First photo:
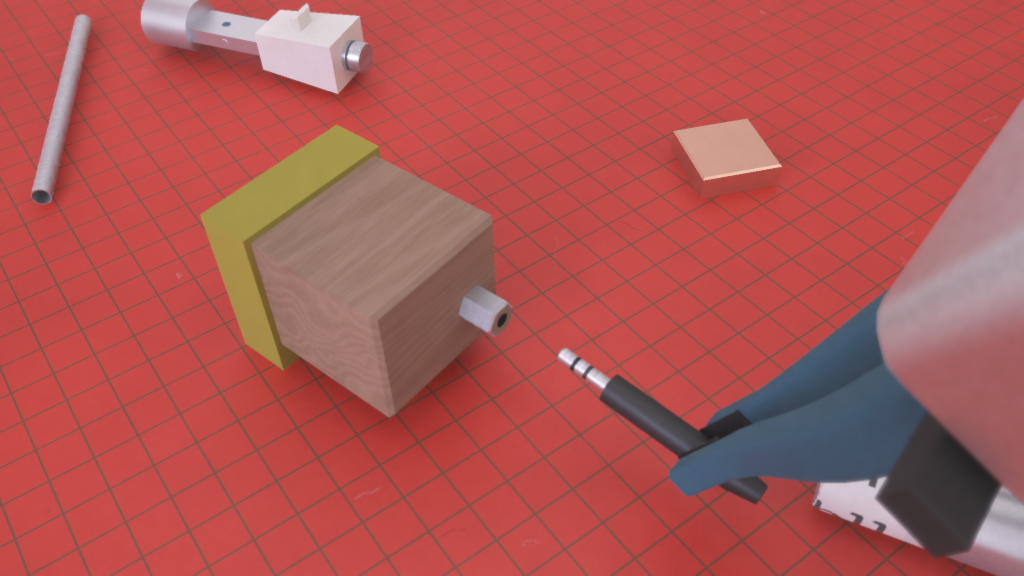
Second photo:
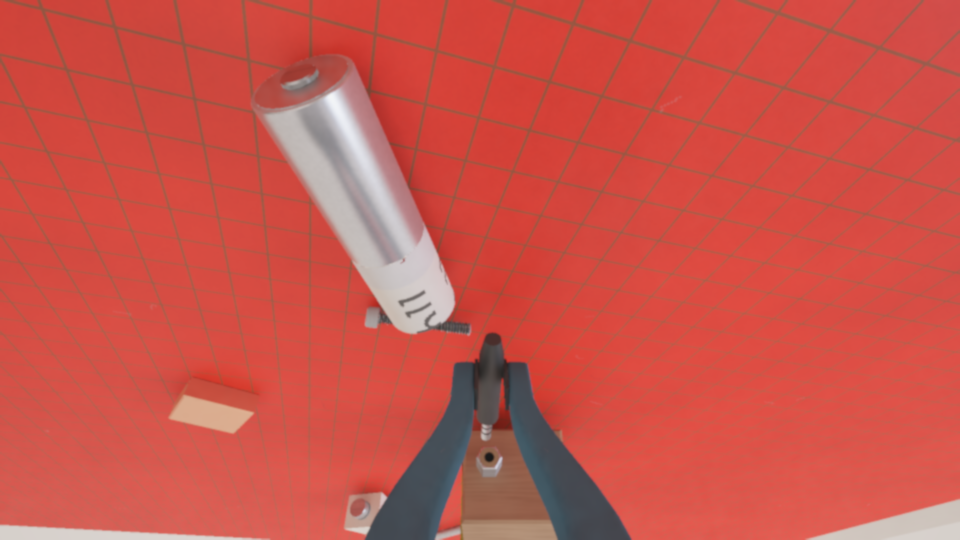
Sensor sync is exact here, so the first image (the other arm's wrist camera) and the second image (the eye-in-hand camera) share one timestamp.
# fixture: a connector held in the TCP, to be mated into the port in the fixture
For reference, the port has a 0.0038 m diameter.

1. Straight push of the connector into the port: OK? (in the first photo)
No. Swing the connector's tail end 5° toward the top of the picture and 5° toward the viewer, pivoting on its tip. Shift the connector 2 mm toward the viewer. Then guide it straight in.
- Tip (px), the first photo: (560, 352)
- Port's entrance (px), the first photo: (502, 320)
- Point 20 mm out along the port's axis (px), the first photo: (570, 359)
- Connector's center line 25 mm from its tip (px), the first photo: (649, 415)
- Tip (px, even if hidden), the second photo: (485, 436)
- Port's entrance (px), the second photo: (489, 457)
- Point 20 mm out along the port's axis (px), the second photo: (490, 436)
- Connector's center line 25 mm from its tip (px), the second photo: (488, 397)
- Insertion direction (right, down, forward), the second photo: [0.00, 0.65, 0.76]
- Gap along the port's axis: 16 mm
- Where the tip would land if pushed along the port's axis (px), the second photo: (485, 452)
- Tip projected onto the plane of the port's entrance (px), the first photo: (506, 321)
